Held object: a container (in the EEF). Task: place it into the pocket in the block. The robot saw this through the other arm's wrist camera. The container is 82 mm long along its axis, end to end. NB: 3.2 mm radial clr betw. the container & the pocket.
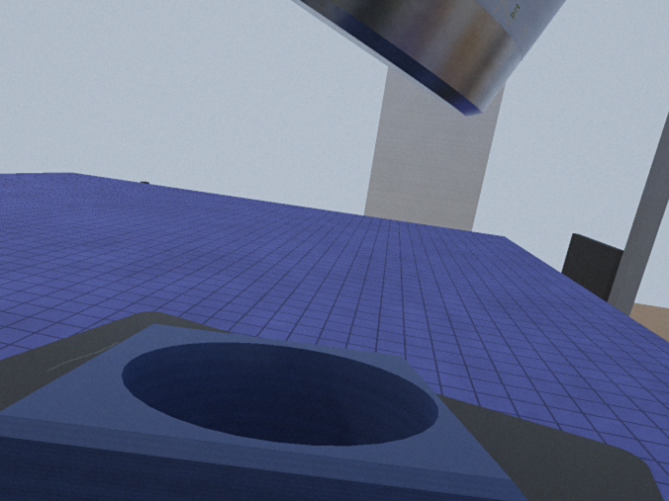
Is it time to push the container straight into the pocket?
No. Tilt the container's back end 24° left and 21° away from the camera, pivoting on its leading end. Shift the container 4.3 mm left. Then push it straight in.
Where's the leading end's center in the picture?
(349, 37)
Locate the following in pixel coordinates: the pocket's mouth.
(282, 379)
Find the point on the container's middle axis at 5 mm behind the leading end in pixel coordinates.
(363, 12)
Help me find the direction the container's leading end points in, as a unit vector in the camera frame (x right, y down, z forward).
[-0.51, 0.75, 0.43]
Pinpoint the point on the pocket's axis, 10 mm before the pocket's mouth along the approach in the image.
(288, 333)
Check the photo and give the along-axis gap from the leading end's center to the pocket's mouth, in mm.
69.7 mm
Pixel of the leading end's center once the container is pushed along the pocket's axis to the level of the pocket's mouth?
(302, 384)
